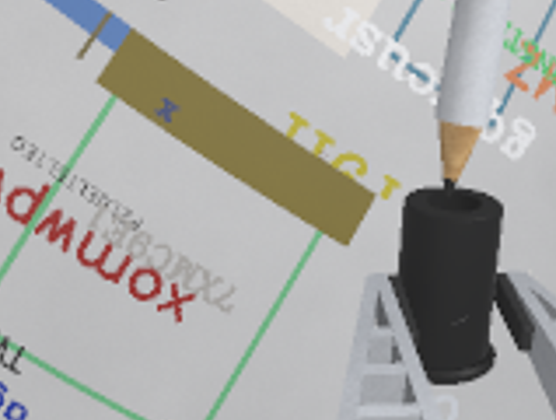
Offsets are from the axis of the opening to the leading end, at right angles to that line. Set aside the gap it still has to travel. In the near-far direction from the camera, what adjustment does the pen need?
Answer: Move it farther from the camera.

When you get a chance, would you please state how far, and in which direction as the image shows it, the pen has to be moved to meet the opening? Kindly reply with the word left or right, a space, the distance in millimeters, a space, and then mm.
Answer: right 1.1 mm

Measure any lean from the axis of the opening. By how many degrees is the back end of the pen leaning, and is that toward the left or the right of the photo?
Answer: 5.3°, toward the right.

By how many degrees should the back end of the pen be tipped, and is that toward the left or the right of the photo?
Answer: 5.3°, toward the left.
